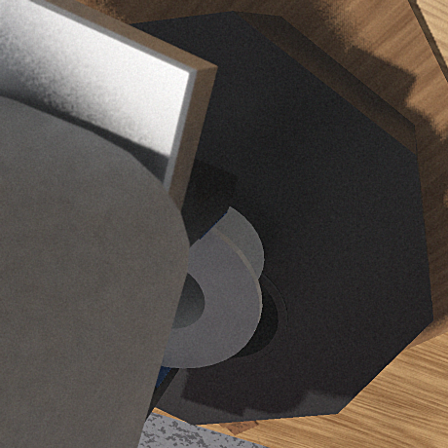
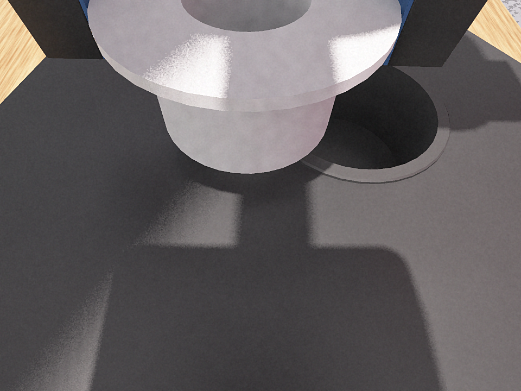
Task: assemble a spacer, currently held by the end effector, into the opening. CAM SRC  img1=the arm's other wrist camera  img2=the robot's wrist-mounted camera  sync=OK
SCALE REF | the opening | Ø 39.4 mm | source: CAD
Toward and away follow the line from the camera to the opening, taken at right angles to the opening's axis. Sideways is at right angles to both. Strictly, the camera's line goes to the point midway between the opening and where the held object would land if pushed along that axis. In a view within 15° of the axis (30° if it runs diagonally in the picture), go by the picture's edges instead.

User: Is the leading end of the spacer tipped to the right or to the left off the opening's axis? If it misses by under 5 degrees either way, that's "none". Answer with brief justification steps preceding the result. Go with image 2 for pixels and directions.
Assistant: Leading end at (247, 107)
20 mm back along its center line: (246, 14)
If it were straight, that would be at (246, 14)
The difference has a component of 0.0 px to the right
At about 6.07 px/mm, that's 0.0 / 6.07 = 0.0 mm
Its rear end leans asin(0.0 / 20) = 0° that way
So: none
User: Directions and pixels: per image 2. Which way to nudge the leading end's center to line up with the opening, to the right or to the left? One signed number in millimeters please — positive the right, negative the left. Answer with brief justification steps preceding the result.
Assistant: Leading end at (247, 107), opening at (354, 104)
Gap along the axis ≈ 6.1 mm
Pushed straight in, it lands at (247, 127)
Its miss has a component of 101.6 px to the left
Scale that way ≈ 4.24 px/mm
Offset = 101.6 / 4.24 = 24.0 mm
So: +24.0
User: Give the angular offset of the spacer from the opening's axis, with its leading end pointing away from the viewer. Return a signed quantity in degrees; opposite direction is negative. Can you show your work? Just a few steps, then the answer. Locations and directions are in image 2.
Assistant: If it were straight, the spacer would be seen about 47° from end-on
It's seen about 47° from end-on
Its rear end leans 47 - 47 = 0°
So: 0
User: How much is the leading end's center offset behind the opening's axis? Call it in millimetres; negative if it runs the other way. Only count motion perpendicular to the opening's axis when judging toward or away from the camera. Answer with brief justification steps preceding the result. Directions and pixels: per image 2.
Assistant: Image 2: leading end at (247, 107), opening at (354, 104)
Image 1: leading end at (204, 250), opening at (219, 313)
Let g be the gap along the axis, d the offset away from image 2's camera, and s the offset to the right in image 2
s ≈ -23.9 mm
In image 2 it looks -6.6 mm out along the axis: 0.77 g + 0.63 d + 0.12 s = -6.6
In image 1 it looks -13.4 mm across the axis (right is positive): 1.0 d = -13.4
Solving: g = 6.1 mm, d = -13.4 mm
So: -13.4
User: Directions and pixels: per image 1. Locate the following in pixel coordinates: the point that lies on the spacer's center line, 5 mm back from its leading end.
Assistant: (196, 259)
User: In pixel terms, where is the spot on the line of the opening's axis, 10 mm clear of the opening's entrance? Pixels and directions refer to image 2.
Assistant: (367, 69)
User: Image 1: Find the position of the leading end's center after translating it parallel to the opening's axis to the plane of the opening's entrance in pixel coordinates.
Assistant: (213, 241)
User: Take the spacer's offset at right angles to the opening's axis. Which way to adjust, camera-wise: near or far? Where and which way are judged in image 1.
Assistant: Far.
